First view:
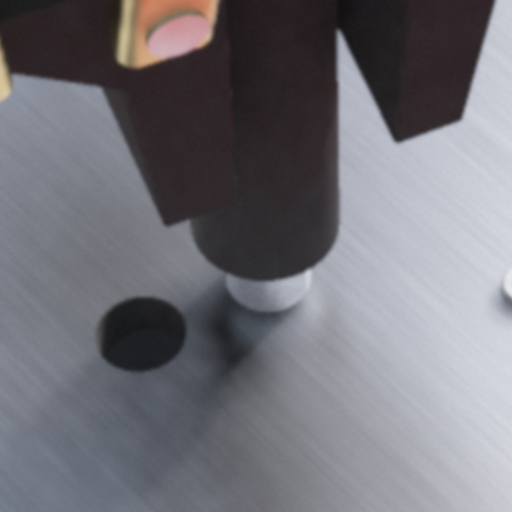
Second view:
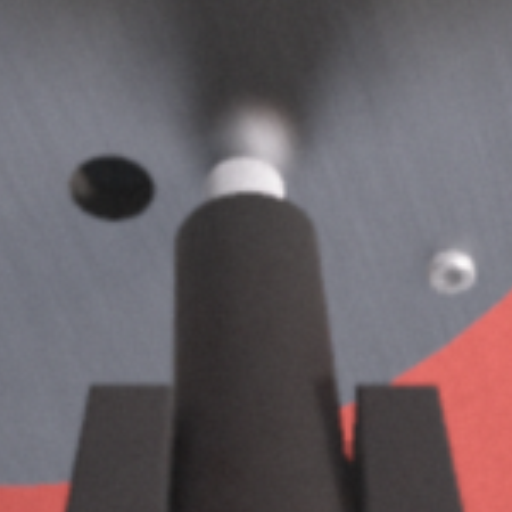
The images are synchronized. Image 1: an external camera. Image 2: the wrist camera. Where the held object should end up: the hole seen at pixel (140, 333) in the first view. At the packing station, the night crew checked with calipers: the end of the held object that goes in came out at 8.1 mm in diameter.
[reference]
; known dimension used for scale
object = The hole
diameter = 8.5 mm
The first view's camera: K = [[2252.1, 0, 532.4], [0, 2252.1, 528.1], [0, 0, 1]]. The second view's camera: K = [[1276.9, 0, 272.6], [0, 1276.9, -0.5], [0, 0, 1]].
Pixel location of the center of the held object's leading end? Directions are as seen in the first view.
(268, 279)
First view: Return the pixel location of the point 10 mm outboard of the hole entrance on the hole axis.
(125, 271)
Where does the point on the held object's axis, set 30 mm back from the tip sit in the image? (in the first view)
(256, 63)
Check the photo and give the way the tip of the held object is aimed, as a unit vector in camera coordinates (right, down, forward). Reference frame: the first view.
[-0.07, 0.52, 0.85]
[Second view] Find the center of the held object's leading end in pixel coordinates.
(242, 187)
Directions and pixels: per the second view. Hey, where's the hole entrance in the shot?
(111, 188)
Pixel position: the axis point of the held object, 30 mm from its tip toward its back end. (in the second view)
(257, 426)
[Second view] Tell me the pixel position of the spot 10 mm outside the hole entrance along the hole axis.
(101, 257)
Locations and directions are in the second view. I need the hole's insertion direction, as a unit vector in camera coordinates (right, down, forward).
[-0.01, -0.52, 0.85]
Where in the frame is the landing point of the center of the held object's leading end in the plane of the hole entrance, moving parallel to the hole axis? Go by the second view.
(242, 185)
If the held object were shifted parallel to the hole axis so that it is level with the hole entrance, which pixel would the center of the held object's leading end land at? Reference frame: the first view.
(268, 282)
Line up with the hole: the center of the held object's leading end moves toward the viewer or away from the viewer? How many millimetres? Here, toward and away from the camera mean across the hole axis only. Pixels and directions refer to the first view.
toward, 3.4 mm
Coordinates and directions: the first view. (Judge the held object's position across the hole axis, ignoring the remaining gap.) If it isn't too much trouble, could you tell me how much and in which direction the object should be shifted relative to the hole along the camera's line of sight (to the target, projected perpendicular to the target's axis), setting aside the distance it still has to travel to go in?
3.4 mm toward the camera
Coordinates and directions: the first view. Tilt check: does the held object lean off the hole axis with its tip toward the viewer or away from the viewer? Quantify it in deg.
toward, 1°
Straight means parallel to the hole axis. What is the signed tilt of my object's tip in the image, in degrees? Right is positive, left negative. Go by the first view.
-3°
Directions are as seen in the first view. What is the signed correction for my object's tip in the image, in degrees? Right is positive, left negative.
3°
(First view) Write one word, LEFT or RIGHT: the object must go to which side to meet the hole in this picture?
LEFT
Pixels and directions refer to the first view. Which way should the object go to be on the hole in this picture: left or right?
left
